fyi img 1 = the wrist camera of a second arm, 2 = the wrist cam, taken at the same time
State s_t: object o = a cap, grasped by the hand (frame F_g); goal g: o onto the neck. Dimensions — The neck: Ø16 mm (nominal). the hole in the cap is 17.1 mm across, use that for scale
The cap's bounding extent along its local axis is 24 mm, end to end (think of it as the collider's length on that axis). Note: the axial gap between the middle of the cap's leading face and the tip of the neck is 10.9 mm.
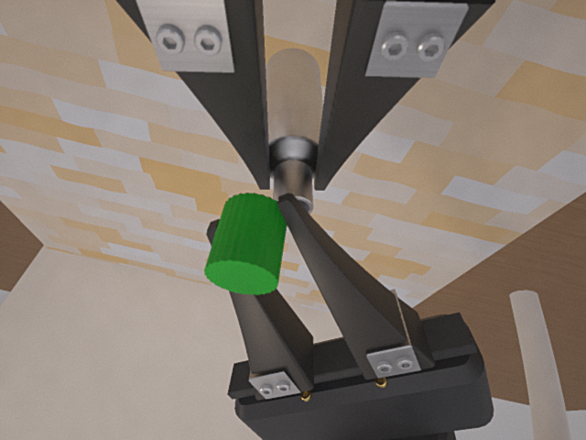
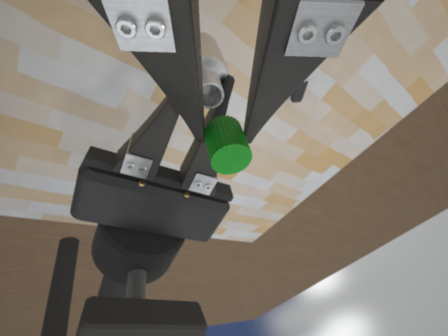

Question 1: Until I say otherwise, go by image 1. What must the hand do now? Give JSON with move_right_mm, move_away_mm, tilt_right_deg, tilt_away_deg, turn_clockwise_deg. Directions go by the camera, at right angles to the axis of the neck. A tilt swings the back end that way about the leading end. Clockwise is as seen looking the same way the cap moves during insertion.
{"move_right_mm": 13.3, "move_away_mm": 12.1, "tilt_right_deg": 7, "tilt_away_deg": 3, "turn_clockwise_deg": 0}

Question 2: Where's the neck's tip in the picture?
(293, 209)

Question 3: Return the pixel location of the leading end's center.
(256, 214)

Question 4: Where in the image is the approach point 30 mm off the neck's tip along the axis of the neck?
(293, 282)

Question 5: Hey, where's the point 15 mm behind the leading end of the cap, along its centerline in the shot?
(247, 252)

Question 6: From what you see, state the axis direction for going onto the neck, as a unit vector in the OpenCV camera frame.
[0.00, -0.84, 0.54]

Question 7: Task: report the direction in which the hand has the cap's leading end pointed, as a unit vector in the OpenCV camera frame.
[0.11, -0.80, 0.59]

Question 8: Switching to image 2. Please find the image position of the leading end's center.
(222, 131)

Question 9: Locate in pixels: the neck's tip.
(210, 95)

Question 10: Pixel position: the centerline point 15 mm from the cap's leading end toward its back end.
(228, 148)

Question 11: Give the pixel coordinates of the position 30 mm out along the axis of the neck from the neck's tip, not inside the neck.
(215, 122)

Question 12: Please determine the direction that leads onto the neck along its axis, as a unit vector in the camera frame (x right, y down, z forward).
[-0.13, -0.64, 0.76]

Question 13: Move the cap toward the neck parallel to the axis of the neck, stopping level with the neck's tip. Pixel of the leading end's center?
(220, 121)

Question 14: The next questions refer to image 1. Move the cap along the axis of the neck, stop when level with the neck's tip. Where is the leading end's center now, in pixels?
(257, 188)

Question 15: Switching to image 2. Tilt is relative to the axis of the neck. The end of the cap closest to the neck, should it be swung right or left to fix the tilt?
It should be swung right.

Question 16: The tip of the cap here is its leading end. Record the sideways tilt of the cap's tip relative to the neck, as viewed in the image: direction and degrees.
Left, 3°
